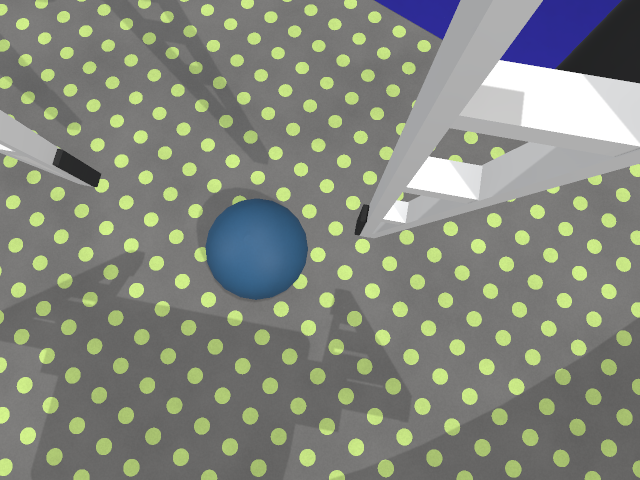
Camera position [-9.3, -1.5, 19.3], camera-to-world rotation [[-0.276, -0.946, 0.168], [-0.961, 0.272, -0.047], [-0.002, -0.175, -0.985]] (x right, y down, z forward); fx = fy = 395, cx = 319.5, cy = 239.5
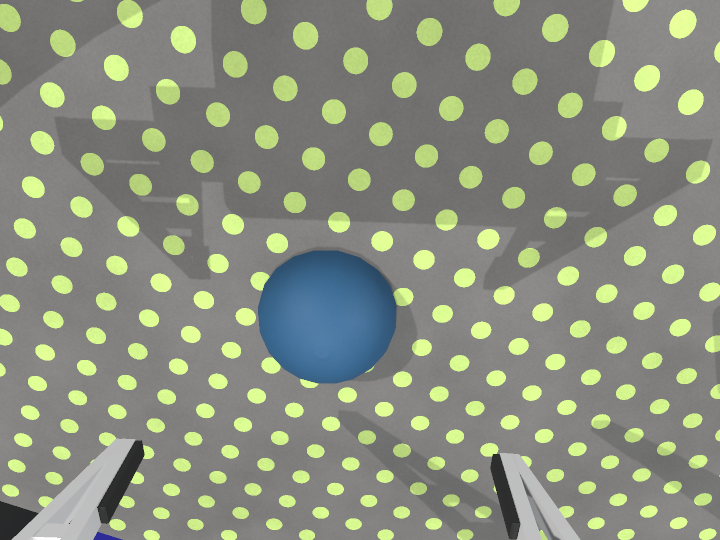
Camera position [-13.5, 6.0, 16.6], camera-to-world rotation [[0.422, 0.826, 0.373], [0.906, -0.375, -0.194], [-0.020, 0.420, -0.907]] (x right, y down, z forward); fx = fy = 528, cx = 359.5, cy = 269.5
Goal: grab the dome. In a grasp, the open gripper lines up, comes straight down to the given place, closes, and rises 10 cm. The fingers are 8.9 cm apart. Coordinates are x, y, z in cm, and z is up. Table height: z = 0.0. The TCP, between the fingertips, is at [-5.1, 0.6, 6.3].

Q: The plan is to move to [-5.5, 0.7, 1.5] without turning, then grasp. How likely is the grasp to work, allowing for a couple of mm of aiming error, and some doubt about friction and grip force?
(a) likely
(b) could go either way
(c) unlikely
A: b
